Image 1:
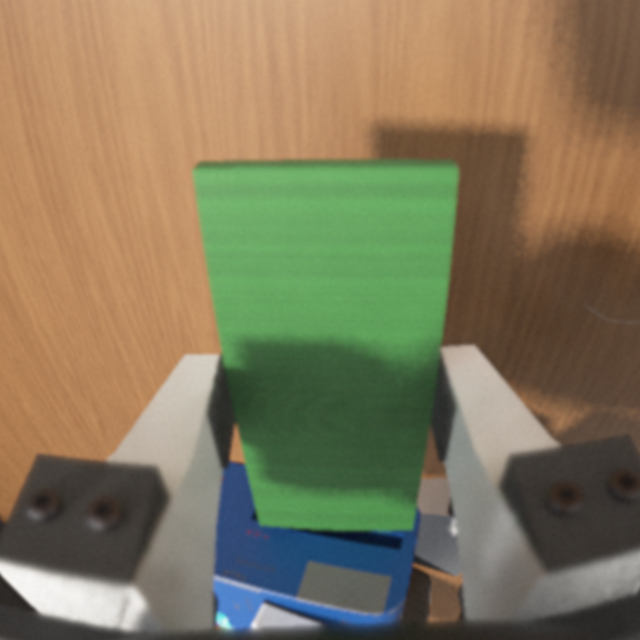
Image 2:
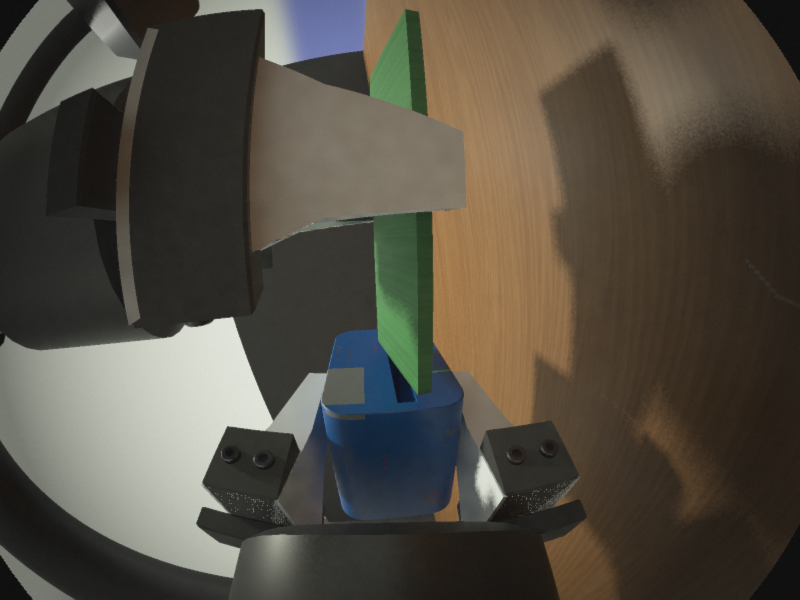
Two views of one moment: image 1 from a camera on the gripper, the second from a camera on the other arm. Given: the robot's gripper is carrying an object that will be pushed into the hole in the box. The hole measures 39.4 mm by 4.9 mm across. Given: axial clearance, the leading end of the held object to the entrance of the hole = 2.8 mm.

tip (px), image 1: [336, 524]
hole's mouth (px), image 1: [326, 528]
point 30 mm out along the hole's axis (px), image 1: [321, 460]
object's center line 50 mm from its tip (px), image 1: [331, 388]
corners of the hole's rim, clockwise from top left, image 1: [256, 505], [404, 534], [400, 550], [250, 519]
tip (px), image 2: [399, 362]
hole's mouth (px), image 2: [398, 367]
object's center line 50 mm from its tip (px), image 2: [395, 183]
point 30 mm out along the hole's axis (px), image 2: [395, 267]
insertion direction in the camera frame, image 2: [0.03, 0.97, 0.23]
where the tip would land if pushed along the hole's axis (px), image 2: [400, 371]
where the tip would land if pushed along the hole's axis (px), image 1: [336, 529]

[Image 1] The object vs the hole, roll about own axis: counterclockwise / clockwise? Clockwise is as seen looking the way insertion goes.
counterclockwise

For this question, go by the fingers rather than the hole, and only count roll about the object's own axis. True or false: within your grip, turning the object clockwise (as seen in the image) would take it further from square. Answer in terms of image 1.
True

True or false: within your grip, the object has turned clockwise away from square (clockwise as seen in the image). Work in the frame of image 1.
True

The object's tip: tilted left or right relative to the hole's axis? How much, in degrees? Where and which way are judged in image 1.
0°

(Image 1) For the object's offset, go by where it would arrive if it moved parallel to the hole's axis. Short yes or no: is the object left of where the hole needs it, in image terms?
No

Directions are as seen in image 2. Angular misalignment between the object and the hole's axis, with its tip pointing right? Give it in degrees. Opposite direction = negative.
0
